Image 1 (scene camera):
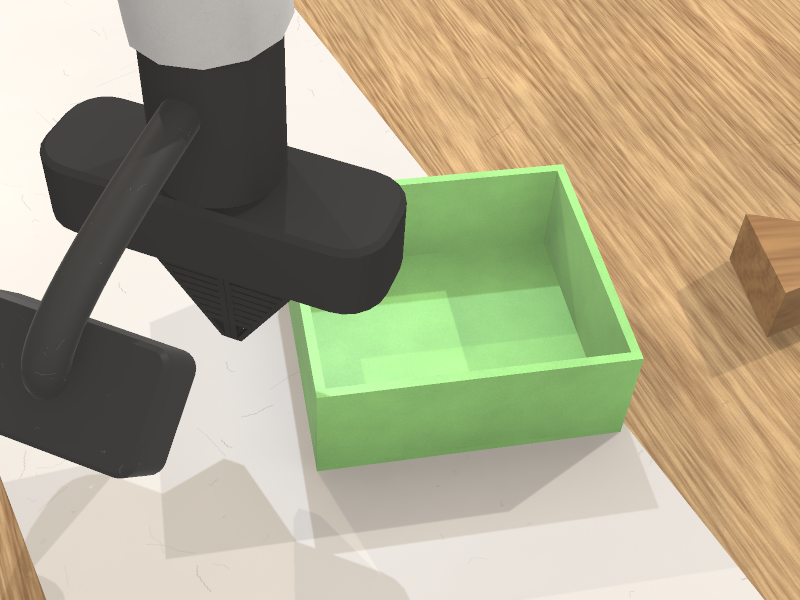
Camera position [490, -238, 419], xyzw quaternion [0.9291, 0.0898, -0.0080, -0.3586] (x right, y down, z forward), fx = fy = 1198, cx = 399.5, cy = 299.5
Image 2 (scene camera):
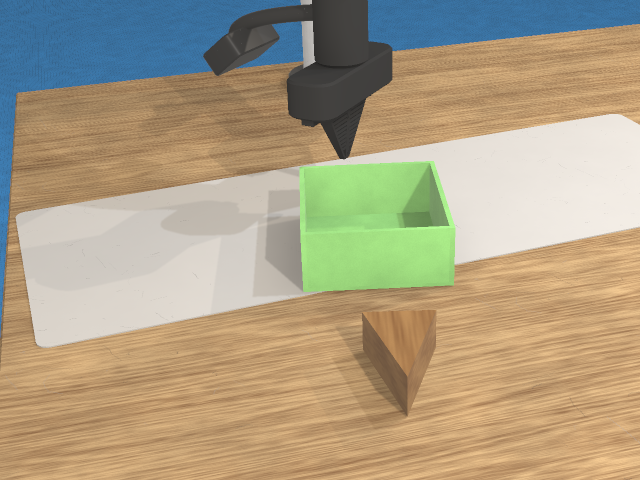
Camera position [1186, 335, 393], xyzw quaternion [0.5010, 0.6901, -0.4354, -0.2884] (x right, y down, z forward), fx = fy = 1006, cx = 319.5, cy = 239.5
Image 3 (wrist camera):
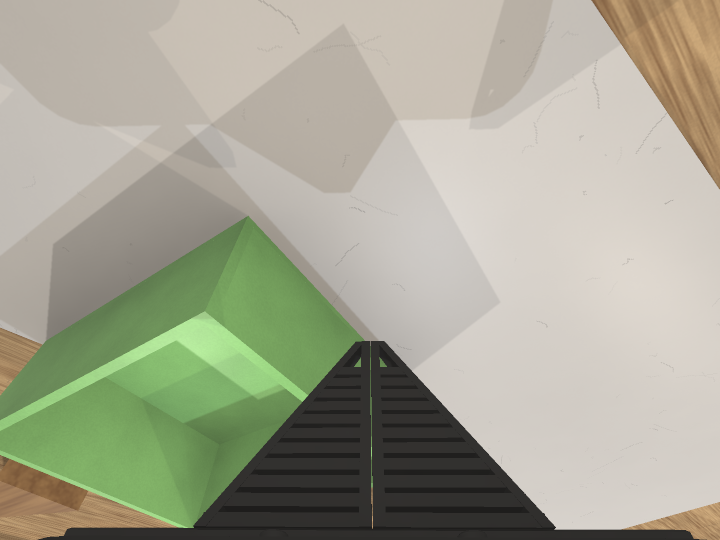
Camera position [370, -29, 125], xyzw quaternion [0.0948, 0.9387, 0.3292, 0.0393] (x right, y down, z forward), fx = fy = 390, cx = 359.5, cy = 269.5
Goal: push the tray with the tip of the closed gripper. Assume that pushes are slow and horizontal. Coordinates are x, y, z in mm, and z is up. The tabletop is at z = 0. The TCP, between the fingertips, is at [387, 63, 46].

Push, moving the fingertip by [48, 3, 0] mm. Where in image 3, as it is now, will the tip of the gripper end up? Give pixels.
[230, 370]

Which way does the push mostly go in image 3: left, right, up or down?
left

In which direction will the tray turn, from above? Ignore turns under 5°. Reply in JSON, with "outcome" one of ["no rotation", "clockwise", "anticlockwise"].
{"outcome": "anticlockwise"}
